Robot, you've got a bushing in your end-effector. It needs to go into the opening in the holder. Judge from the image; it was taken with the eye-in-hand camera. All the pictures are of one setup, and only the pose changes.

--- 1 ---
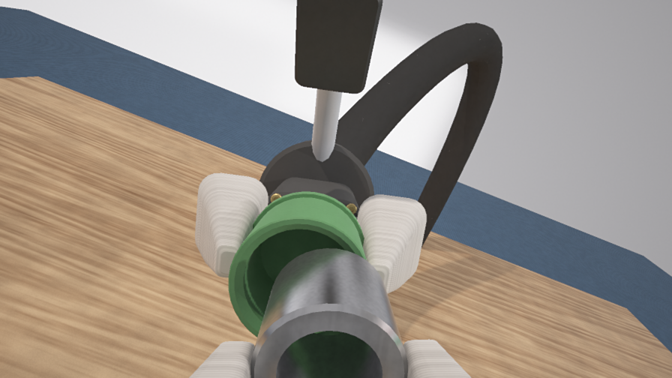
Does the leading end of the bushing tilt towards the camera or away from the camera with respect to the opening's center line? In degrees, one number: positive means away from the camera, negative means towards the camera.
-5
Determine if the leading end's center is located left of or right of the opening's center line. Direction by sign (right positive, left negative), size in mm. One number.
8
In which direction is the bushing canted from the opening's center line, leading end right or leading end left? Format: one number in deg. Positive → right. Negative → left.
0
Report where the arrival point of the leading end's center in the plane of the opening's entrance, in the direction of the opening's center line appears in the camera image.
(329, 299)
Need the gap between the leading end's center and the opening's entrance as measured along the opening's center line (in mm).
2 mm

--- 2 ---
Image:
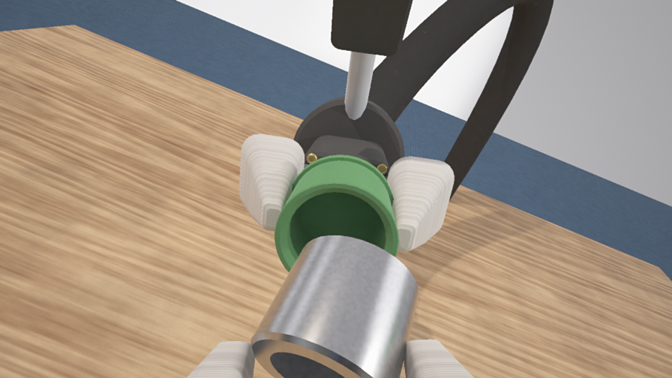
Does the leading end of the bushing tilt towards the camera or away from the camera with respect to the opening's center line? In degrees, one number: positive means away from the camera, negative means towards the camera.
-24
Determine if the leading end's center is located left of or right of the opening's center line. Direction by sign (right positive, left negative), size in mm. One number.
7
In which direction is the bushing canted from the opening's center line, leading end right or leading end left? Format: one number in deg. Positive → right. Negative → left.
17
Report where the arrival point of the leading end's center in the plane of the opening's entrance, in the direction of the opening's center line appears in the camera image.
(356, 242)
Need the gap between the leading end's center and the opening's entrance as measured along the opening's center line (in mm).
21 mm

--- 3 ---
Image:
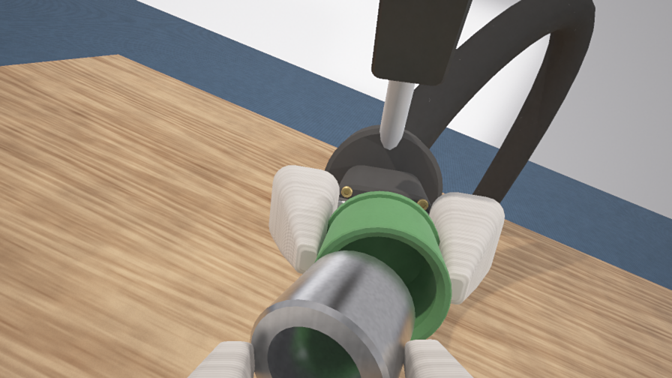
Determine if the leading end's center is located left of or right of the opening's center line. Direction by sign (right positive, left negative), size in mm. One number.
-6
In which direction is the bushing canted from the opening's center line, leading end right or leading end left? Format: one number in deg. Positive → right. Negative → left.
15
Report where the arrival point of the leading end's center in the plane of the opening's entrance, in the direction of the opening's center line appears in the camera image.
(356, 295)
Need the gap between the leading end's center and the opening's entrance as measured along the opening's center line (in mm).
5 mm

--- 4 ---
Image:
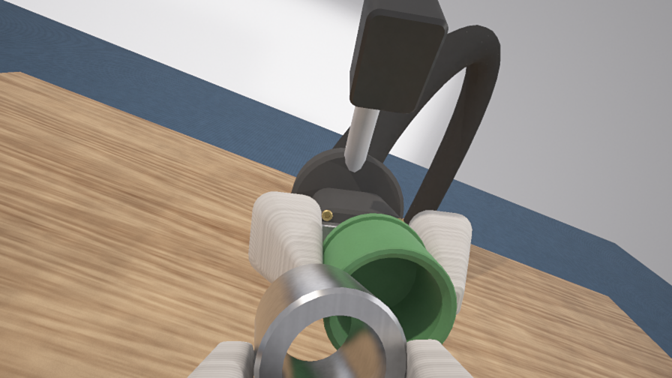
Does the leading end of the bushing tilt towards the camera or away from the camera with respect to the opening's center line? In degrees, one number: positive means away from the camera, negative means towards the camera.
10
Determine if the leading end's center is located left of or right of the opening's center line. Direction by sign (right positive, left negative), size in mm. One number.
-22
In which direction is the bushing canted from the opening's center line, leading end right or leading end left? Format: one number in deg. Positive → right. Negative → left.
-11
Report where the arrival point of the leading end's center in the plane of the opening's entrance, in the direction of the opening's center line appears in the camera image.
(313, 312)
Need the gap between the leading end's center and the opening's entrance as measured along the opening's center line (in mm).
5 mm

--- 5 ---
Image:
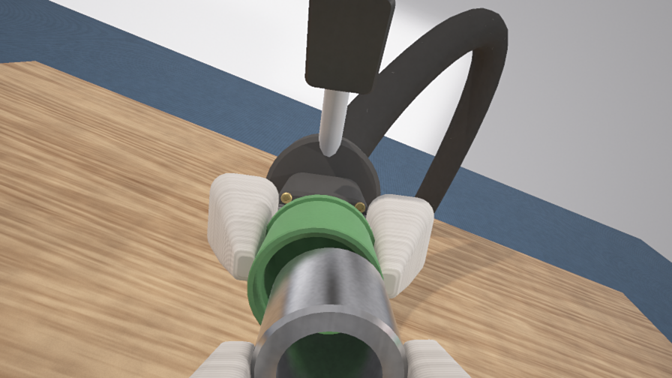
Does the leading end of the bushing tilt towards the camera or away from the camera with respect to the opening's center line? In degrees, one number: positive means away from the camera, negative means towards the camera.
-3
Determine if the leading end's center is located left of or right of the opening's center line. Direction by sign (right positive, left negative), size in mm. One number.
4
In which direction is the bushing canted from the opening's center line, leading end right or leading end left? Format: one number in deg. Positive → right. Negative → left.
0
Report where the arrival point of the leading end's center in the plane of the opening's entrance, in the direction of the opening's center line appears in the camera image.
(329, 292)
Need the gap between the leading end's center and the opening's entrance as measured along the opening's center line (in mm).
5 mm

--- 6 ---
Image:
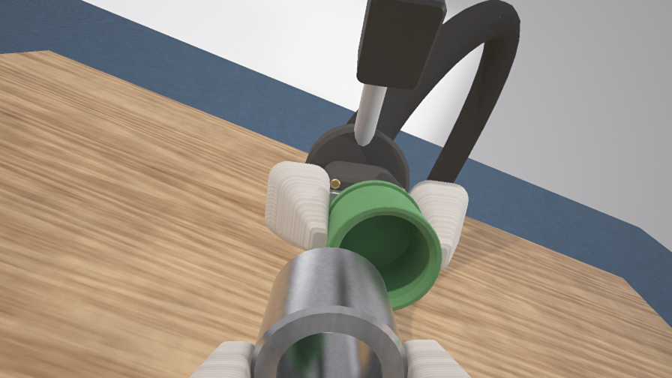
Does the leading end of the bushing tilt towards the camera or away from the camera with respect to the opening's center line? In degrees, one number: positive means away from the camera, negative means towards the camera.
-2
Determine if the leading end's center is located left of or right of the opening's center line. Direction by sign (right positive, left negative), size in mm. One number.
-19
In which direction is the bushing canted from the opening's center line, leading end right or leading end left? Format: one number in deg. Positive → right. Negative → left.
0
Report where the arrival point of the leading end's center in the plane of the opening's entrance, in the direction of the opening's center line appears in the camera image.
(328, 261)
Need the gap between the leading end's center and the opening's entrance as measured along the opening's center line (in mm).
23 mm

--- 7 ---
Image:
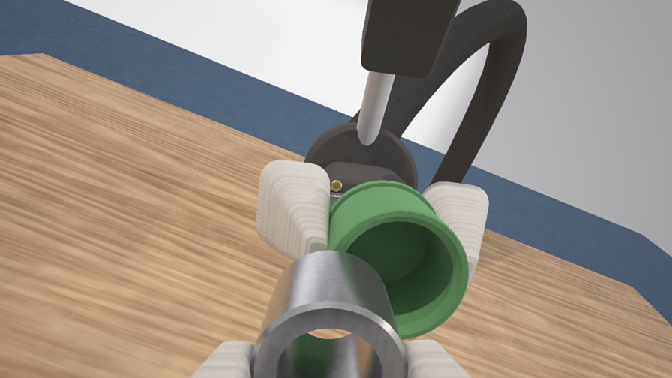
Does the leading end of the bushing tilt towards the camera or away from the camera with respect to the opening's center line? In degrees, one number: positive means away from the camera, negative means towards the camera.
1
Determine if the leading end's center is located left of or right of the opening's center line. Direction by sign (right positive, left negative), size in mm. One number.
-20
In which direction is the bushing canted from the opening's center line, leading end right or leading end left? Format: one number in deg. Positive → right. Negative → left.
0
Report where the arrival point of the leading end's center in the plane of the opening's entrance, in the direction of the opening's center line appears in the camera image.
(329, 300)
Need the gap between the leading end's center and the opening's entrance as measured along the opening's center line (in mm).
2 mm
